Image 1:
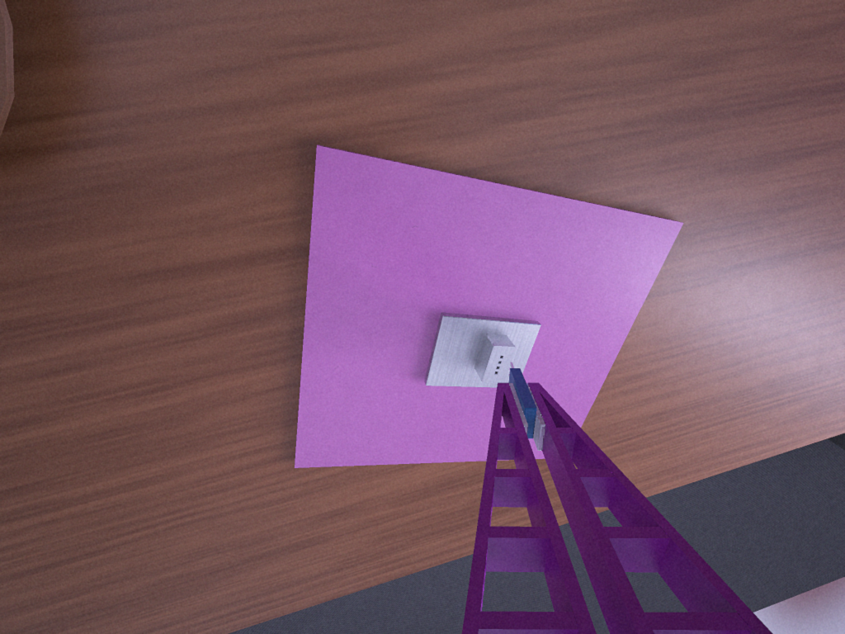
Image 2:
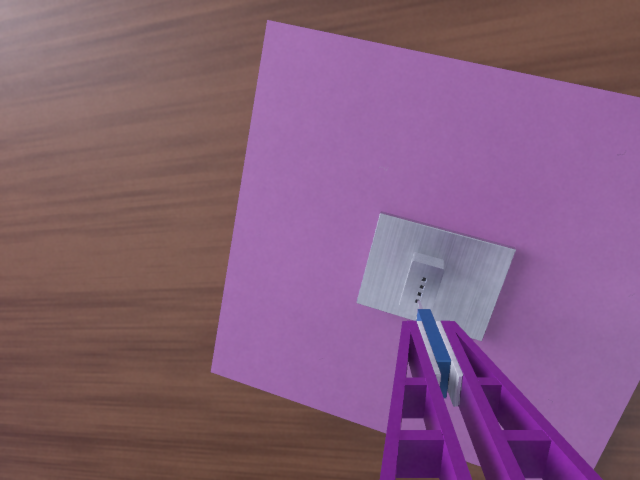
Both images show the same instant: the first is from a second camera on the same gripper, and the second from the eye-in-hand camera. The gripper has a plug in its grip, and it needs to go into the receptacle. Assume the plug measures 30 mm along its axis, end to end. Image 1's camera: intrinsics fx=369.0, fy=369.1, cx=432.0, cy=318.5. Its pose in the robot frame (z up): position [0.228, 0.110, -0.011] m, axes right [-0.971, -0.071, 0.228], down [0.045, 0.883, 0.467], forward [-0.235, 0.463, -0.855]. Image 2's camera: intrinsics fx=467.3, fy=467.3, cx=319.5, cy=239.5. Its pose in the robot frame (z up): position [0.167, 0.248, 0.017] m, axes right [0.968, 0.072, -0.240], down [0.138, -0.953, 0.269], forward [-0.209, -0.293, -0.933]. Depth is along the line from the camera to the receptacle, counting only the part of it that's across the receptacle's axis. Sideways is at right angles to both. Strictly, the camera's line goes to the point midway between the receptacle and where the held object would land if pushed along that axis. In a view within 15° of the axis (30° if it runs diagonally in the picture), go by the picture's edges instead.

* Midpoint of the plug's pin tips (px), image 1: (510, 371)
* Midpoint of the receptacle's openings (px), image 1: (499, 365)
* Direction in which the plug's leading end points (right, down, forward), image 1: [0.01, -0.38, 0.92]
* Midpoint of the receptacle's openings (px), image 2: (420, 290)
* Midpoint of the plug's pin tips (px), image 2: (417, 312)
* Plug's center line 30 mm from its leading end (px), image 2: (441, 379)
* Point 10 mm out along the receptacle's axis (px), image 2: (419, 303)
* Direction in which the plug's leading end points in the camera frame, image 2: [0.01, -0.38, 0.92]
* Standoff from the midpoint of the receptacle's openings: 9 mm
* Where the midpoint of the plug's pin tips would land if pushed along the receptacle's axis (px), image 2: (418, 300)
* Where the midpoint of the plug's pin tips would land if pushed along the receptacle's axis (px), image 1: (500, 358)
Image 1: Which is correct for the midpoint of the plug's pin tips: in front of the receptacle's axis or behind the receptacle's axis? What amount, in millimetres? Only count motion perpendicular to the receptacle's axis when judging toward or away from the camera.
In front, 3 mm
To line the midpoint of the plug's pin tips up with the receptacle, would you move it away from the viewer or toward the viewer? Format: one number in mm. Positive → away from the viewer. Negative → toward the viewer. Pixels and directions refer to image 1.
3
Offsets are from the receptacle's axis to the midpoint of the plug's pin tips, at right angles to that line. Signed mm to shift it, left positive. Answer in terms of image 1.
2 mm
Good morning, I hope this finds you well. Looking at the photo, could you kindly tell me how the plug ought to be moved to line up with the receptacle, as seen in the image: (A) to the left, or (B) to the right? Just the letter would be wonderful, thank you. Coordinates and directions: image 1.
A
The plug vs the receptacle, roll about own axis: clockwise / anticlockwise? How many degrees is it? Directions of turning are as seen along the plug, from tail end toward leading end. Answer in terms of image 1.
Anticlockwise, 12 degrees
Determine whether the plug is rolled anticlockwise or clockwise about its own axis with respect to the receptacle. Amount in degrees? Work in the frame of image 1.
Anticlockwise, 12 degrees
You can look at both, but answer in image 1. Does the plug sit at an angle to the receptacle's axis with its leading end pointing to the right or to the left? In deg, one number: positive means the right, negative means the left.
8
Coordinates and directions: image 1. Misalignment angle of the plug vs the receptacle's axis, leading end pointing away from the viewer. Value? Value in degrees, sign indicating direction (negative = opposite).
13
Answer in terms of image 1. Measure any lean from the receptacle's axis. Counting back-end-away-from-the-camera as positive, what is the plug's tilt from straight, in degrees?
-13 degrees
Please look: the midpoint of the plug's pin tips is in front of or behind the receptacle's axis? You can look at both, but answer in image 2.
Behind
